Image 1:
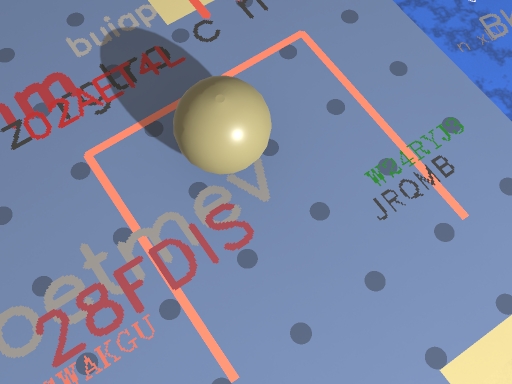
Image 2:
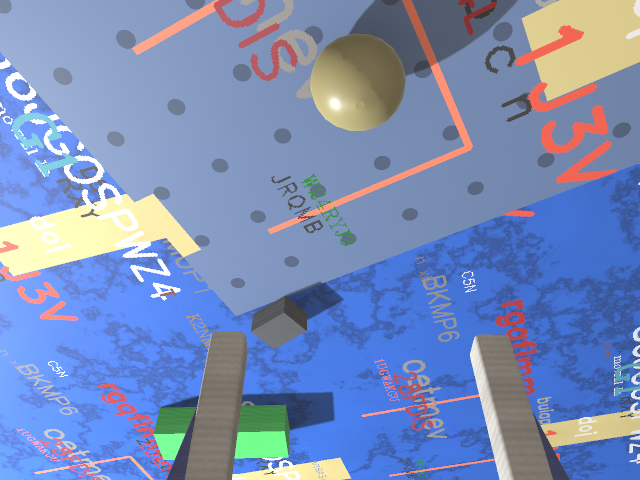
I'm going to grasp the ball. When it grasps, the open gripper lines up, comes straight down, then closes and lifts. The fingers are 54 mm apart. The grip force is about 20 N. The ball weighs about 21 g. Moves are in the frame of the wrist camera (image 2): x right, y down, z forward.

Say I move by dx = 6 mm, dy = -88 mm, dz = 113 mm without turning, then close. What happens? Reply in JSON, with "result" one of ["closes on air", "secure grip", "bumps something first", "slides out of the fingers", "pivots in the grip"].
{"result": "secure grip"}
